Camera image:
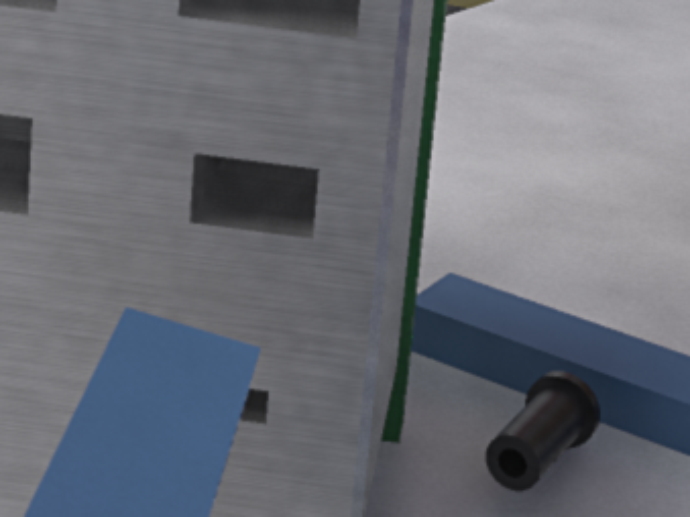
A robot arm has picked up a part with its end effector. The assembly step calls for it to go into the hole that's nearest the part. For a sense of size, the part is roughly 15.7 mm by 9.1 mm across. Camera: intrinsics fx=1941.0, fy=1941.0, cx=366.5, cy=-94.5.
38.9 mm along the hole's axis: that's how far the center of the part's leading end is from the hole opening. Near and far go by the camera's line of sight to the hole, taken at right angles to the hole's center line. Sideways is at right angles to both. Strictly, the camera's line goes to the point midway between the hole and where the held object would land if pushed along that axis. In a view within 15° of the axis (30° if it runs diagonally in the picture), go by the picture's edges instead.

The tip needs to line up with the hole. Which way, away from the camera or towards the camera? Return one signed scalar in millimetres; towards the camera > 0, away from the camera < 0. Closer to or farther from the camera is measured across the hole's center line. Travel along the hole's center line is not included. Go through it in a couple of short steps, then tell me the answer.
Tip at (183, 361), hole at (253, 196)
Gap along the axis ≈ 38.9 mm
Pushed straight in, it lands at (245, 220)
Its miss has a component of 25.5 px away from the camera
Scale that way ≈ 7.0 px/mm
Offset = 25.5 / 7.0 = 3.6 mm
Final answer: 3.6

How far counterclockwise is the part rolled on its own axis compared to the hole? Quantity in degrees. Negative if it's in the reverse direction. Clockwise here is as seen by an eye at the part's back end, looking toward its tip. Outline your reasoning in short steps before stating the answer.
Across its tip, its midline runs from (116, 341) to (251, 382)
Matched to the hole, that would run from (114, 353) to (253, 370)
So it's rolled about 11° clockwise
Final answer: -11

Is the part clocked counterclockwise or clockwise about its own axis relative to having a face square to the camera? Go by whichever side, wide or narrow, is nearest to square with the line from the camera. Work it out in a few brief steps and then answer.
Across its tip, its midline runs from (116, 341) to (251, 382)
Square to the camera, that would run from (118, 335) to (249, 387)
So it's rolled about 5° counterclockwise
Final answer: Counterclockwise

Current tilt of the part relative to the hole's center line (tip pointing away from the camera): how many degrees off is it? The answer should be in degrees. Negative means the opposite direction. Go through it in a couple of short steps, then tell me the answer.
Tip at (183, 361)
20 mm back along its center line: (148, 450)
If it were straight, that would be at (142, 454)
The difference has a component of 6.4 px towards the camera
At about 8.63 px/mm, that's 6.4 / 8.63 = 0.7 mm
Its back end leans asin(0.7 / 20) = 2° that way, so its tip points away from the camera
Final answer: 2
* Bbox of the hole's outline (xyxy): [189, 153, 319, 239]
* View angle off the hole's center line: 25 degrees
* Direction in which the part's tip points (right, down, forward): [0.09, -0.22, 0.97]
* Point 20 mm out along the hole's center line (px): (225, 261)
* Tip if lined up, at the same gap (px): (193, 333)
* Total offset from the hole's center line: 3.7 mm
